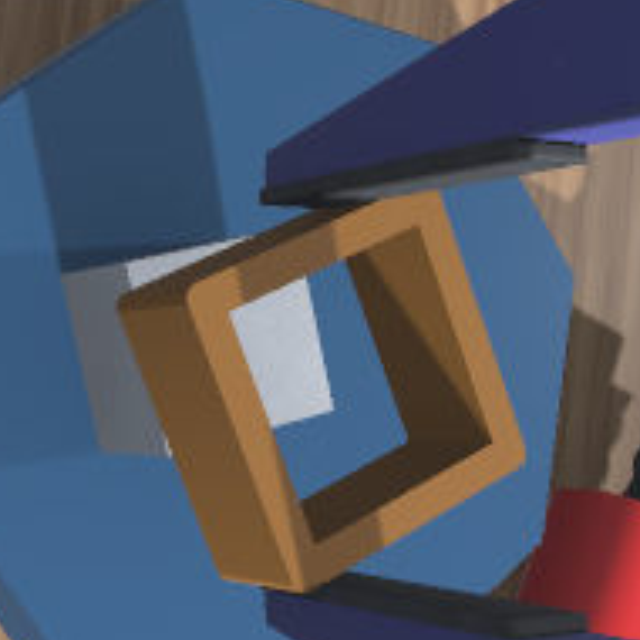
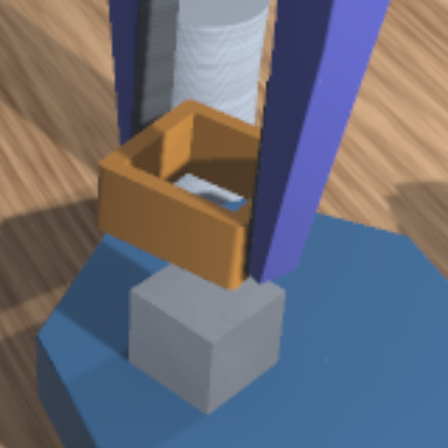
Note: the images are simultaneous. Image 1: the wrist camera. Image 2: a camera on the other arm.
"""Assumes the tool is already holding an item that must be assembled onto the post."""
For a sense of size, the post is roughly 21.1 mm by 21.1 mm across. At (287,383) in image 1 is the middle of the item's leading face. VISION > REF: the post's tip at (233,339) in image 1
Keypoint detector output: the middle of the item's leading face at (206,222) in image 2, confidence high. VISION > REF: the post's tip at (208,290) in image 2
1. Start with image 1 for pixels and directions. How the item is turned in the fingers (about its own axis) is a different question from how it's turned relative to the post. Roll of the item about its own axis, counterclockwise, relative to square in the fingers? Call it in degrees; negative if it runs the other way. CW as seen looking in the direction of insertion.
23.1
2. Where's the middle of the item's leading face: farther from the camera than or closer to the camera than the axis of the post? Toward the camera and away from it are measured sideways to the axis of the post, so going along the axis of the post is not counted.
closer
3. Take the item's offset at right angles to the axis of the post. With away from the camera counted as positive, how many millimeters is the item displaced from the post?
-6 mm
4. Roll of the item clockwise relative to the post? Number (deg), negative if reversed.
-9.9
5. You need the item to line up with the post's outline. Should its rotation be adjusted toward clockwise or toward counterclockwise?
It should be adjusted toward clockwise.
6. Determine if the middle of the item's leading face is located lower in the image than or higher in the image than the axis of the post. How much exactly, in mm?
5 mm lower
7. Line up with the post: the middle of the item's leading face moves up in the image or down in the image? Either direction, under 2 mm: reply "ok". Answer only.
up
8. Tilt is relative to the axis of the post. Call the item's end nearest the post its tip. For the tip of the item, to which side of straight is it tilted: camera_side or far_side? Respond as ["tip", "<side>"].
["tip", "camera_side"]
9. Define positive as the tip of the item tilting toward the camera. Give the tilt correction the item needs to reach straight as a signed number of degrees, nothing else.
-3.7
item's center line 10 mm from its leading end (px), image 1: (347,381)
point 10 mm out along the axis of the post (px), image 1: (277,336)
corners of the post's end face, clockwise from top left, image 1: (126,263), (295,226), (333,410), (168,456)
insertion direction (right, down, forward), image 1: [-0.49, 0.01, 0.87]
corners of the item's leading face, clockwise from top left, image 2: (92,227), (182,158), (315,216), (232,293)
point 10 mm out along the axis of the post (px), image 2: (211,249)
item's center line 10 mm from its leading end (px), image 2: (211,175)
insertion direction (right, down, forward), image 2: [-0.07, 0.75, 0.66]
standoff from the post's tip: 22 mm
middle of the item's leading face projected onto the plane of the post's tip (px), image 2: (199,315)
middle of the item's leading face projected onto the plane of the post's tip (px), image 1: (188,385)
